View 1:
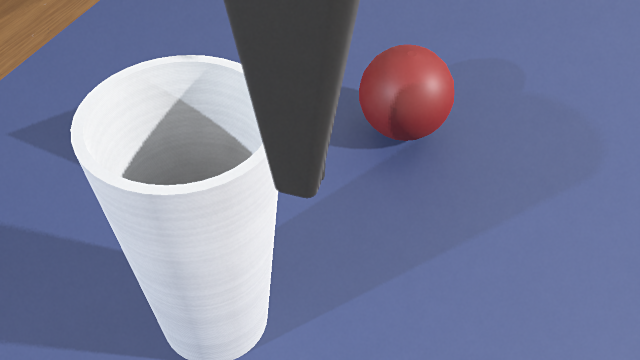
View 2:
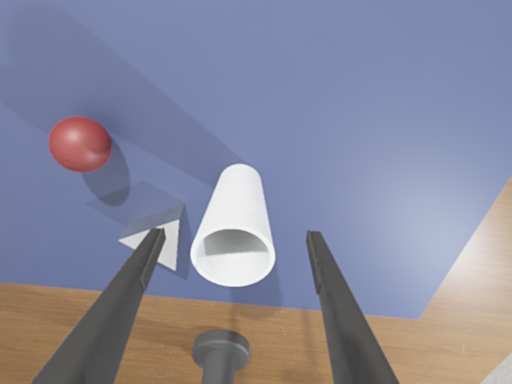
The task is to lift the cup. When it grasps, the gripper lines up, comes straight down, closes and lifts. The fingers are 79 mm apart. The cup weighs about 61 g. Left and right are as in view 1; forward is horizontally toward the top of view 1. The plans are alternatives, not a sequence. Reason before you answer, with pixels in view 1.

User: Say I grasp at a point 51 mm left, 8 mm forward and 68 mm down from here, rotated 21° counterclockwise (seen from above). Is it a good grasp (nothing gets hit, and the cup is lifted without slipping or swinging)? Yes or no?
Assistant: Open fingertips: [188, 131] and [173, 321]
Their height above the table: 83 mm
Way in: a finger hits the cup at [165, 62].
Answer: No

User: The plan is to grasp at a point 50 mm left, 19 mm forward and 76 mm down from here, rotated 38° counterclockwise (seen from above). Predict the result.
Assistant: Open fingertips: [168, 131] and [224, 295]
Their height above the table: 75 mm
Way in: clear.
The fingers overlap it by 38 mm from their tips.
Width at the pads: 62 mm
Once gripped, the pads press on it about 5° from head-on.
Weight: about 61 g
Center of mass: [200, 235], 1 mm horizontally from the middle of where it's gripped
The pads can hold that.
Answer: It's held firmly, and lifts cleanly.

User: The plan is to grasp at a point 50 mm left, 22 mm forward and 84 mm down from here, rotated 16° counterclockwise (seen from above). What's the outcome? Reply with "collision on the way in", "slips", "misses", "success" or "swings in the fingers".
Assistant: Open fingertips: [179, 309] and [212, 137]
Their height above the table: 66 mm
Way in: clear.
The fingers overlap it by 46 mm from their tips.
Width at the pads: 60 mm
Once gripped, the pads press on it about 5° from head-on.
Weight: about 61 g
Center of mass: [200, 235], 1 mm horizontally from the middle of where it's gripped
The pads can hold that.
Answer: success

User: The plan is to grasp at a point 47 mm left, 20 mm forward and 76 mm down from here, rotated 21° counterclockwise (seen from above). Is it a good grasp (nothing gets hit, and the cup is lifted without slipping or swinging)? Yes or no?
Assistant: Open fingertips: [206, 126] and [197, 300]
Their height above the table: 74 mm
Way in: clear.
The fingers overlap it by 39 mm from their tips.
Width at the pads: 62 mm
Once gripped, the pads press on it about 5° from head-on.
Weight: about 61 g
Center of mass: [200, 235], 3 mm horizontally from the middle of where it's gripped
The pads can hold that.
Answer: Yes
